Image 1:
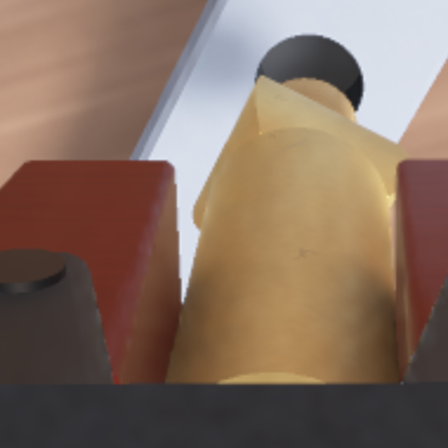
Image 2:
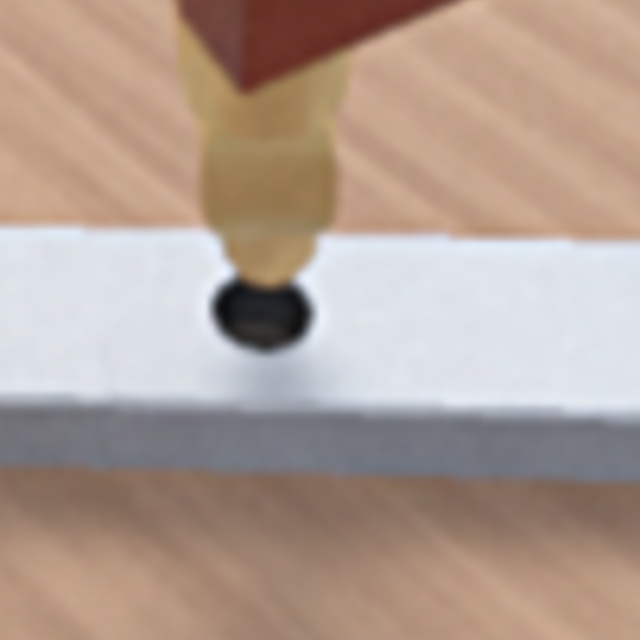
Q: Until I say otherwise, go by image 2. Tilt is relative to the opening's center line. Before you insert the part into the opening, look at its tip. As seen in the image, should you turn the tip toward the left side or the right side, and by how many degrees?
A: The left side, 5 degrees
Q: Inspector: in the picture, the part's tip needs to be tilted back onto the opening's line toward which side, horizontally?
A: Left
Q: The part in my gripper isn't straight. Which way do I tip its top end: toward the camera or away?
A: Away from the camera.
